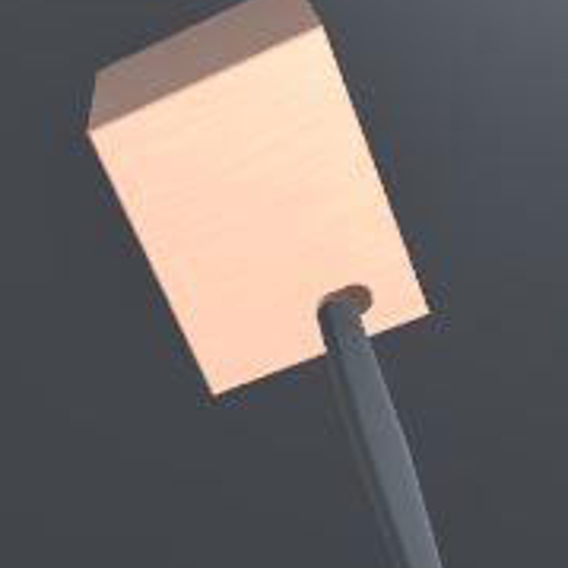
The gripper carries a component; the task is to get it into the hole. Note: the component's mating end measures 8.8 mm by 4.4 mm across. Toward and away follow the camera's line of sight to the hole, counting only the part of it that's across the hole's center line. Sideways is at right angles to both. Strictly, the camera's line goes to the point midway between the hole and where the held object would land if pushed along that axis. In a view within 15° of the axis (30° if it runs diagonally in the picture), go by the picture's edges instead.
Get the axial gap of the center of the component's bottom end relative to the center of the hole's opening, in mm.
0.2 mm

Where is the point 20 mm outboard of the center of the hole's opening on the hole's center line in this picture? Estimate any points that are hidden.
(359, 346)

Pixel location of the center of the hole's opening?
(344, 304)

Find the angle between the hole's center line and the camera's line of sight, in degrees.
26 deg

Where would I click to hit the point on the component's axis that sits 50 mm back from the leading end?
(372, 422)

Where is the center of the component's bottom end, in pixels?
(335, 307)

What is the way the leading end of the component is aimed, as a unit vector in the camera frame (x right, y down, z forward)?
[0.09, -0.47, 0.88]

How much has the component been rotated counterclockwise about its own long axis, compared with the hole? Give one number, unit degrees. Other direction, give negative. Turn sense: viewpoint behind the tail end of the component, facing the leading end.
-28

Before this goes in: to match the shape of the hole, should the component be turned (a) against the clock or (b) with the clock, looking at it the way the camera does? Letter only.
a

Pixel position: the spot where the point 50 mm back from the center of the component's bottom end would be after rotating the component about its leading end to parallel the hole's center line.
(374, 426)

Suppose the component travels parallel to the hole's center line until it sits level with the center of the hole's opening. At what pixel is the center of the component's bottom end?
(335, 307)
